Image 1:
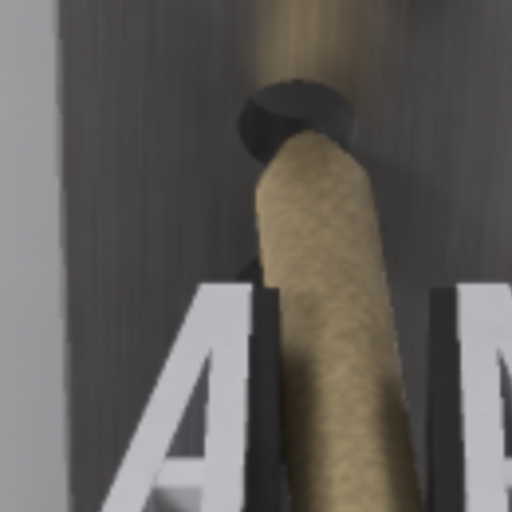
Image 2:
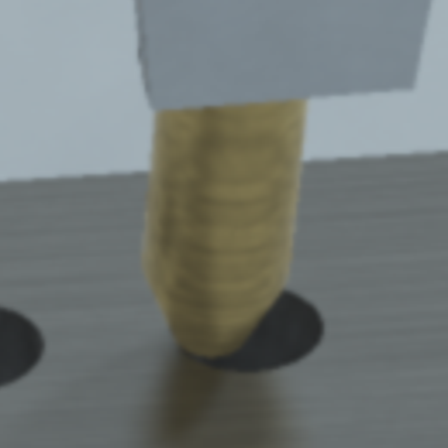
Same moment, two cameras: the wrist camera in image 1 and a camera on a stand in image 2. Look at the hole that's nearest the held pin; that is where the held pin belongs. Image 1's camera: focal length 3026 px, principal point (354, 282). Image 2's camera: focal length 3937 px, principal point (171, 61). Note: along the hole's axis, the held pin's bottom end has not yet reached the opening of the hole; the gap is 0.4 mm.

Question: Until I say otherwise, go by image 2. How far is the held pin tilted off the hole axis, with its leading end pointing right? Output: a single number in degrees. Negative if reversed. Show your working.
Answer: Leading end at (208, 332)
10 mm back along its center line: (223, 179)
If it were straight, that would be at (206, 170)
The difference has a component of 17.7 px right
At about 20.18 px/mm, that's 17.7 / 20.18 = 0.9 mm
Its back end leans asin(0.9 / 10) = 5° that way, so its leading end points left
Final answer: -5

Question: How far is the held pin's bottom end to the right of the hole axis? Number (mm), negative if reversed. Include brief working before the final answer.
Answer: Leading end at (208, 332), hole at (248, 327)
Gap along the axis ≈ 0.4 mm
Pushed straight in, it lands at (208, 338)
Its miss has a component of 39.6 px left
Scale that way ≈ 19.56 px/mm
Offset = 39.6 / 19.56 = 2.0 mm
Final answer: -2.0

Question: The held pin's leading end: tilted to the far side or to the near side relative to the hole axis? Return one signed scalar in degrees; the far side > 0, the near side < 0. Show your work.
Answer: Leading end at (208, 332)
10 mm back along its center line: (223, 179)
If it were straight, that would be at (206, 170)
The difference has a component of 8.6 px to the near side
At about 11.04 px/mm, that's 8.6 / 11.04 = 0.8 mm
Its back end leans asin(0.8 / 10) = 5° that way, so its leading end points to the far side
Final answer: 5

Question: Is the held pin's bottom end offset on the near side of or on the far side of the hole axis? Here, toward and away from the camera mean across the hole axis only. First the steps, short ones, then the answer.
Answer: Image 2: leading end at (208, 332), hole at (248, 327)
Image 1: leading end at (308, 156), hole at (298, 127)
Let g be the gap along the axis, d the offset away from image 2's camera, and s the offset to the right in image 2
s ≈ -2.0 mm
In image 2 it looks -0.3 mm out along the axis: 0.81 g + 0.58 d = -0.3
In image 1 it looks 0.7 mm across the axis (right is positive): -0.99 d + 0.12 s = 0.7
Solving: g = 0.3 mm, d = -0.9 mm
Final answer: near side
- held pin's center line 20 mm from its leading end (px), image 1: (334, 347)
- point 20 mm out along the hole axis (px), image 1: (293, 337)
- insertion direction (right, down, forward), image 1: [0.00, -0.67, 0.75]
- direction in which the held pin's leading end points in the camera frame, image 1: [-0.09, -0.61, 0.79]
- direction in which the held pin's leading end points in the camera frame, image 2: [-0.07, 0.80, 0.59]
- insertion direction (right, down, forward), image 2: [0.02, 0.85, 0.53]
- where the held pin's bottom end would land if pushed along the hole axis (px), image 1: (308, 152)

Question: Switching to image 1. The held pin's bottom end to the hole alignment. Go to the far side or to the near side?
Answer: near side

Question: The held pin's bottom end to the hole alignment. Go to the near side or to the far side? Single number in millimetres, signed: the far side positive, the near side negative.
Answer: -2.1

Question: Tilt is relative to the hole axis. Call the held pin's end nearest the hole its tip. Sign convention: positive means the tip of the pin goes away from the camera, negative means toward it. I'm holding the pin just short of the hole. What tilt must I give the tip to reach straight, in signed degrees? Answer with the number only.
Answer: -4

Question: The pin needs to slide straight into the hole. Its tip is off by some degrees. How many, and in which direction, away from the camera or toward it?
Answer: 4 degrees, away from the camera.
